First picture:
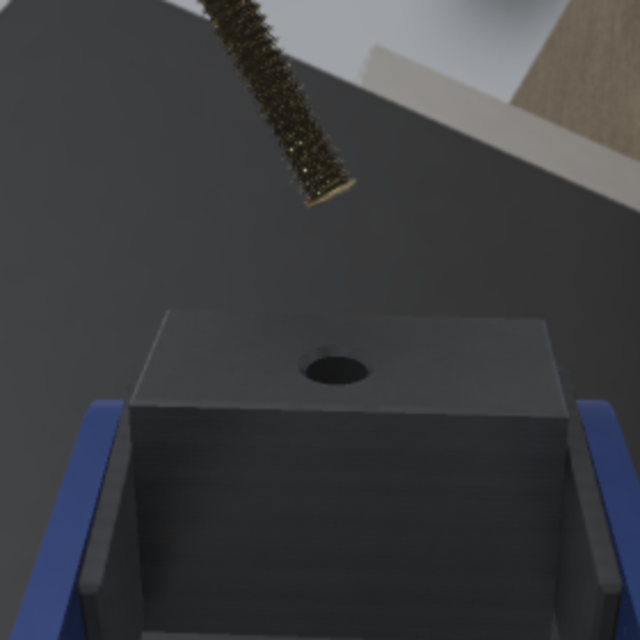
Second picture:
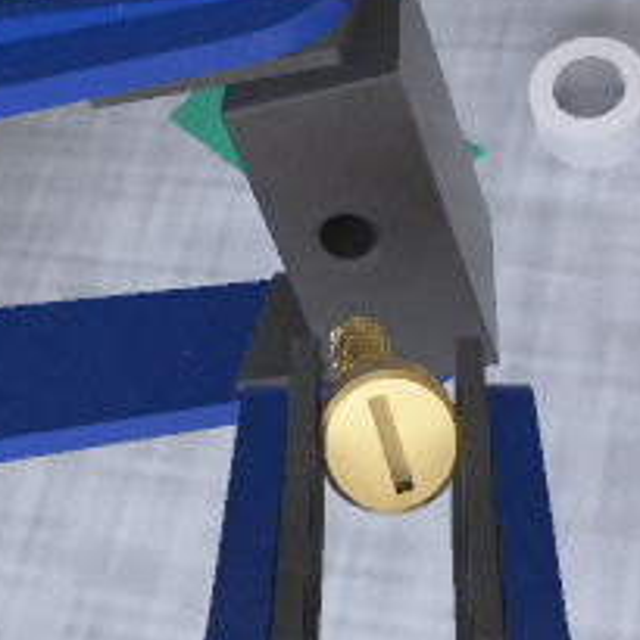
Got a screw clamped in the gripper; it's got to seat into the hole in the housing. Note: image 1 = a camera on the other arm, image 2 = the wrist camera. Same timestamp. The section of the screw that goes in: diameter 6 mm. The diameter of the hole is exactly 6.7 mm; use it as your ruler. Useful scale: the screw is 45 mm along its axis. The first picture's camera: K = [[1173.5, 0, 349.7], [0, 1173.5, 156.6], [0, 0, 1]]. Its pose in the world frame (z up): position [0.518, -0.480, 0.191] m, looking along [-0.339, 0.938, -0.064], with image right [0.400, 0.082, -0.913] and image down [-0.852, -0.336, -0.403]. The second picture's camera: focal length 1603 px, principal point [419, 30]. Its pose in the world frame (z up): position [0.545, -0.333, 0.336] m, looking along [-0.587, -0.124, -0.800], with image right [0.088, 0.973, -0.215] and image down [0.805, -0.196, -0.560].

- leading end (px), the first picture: [332, 196]
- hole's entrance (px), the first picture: [336, 364]
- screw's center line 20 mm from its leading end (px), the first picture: [240, 25]
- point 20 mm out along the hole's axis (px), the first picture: [337, 190]
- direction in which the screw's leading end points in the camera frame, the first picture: [0.47, 0.88, 0.04]
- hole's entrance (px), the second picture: [347, 241]
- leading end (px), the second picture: [358, 343]
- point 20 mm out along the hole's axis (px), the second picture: [339, 361]
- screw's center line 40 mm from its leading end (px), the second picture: [386, 429]
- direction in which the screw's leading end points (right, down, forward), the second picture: [-0.09, 0.02, 1.00]
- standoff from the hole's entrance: 18.5 mm
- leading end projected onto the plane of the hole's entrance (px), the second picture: [364, 233]
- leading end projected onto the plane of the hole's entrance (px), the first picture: [332, 354]
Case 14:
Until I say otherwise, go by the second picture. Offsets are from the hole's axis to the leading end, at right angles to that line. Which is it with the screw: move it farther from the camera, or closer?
Move it farther from the camera, 1.3 mm.
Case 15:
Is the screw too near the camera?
Yes
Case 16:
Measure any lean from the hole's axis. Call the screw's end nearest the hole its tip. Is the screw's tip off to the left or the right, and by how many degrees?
The left, 4°
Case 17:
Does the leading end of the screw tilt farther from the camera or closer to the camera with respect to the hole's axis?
farther
